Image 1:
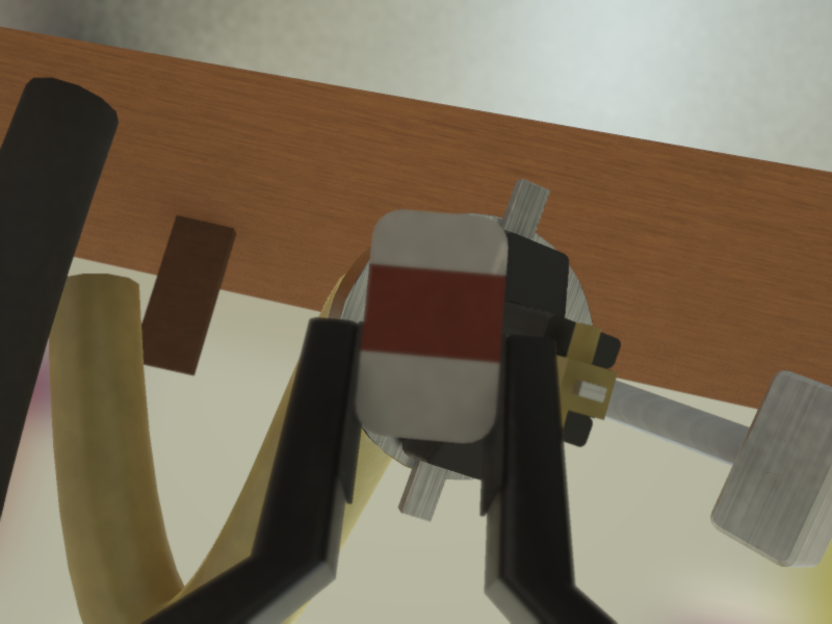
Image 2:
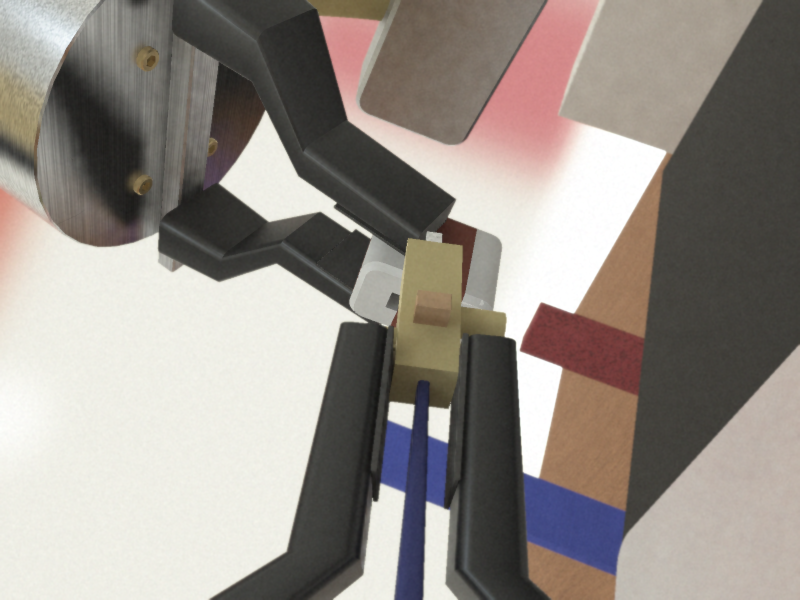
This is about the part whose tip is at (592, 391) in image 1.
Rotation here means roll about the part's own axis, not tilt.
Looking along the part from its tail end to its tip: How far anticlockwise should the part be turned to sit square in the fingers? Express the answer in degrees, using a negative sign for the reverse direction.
+4
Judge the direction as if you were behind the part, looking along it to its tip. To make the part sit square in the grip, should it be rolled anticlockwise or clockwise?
anticlockwise
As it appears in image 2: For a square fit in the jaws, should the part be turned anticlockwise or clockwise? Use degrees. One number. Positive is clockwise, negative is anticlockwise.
-4
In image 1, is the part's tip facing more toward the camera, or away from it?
toward
